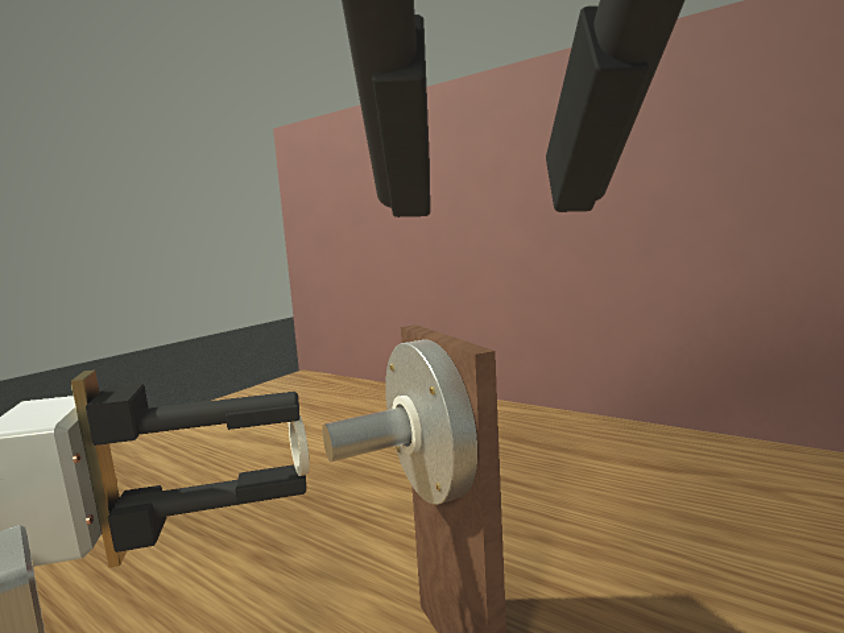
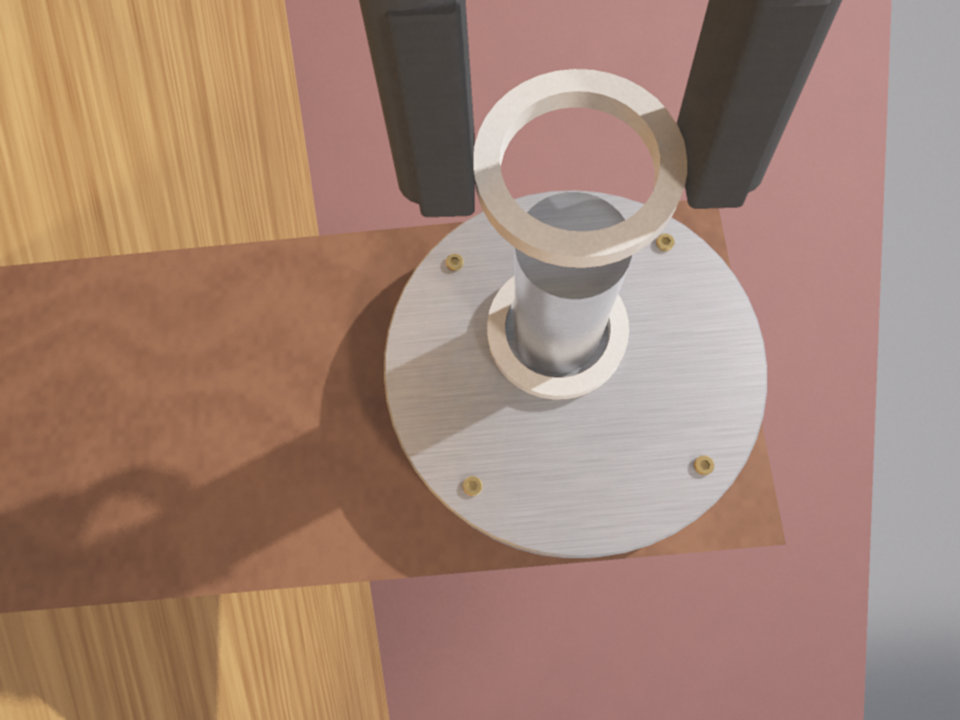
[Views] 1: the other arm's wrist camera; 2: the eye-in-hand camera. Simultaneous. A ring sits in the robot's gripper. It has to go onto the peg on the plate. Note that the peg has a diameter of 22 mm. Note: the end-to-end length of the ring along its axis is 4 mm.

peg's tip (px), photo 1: [327, 443]
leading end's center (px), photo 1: [302, 443]
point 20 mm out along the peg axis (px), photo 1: [292, 451]
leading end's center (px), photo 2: [577, 173]
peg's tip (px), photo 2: [573, 244]
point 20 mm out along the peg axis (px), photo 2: [584, 189]
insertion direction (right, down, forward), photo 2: [0.04, 0.28, 0.96]
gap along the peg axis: 12.8 mm
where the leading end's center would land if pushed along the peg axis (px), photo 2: [571, 209]
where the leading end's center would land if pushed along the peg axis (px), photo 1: [324, 438]

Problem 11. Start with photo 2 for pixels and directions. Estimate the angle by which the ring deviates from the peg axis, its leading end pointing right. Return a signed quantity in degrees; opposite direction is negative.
-1

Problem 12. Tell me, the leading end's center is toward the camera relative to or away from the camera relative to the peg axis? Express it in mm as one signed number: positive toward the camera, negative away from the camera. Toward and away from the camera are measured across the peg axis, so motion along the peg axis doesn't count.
-7.0

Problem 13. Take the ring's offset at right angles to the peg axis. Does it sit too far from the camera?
Yes.

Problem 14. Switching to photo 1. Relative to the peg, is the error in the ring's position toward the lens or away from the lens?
Away from the lens

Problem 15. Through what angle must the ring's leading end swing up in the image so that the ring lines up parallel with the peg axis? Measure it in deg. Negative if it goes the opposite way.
1
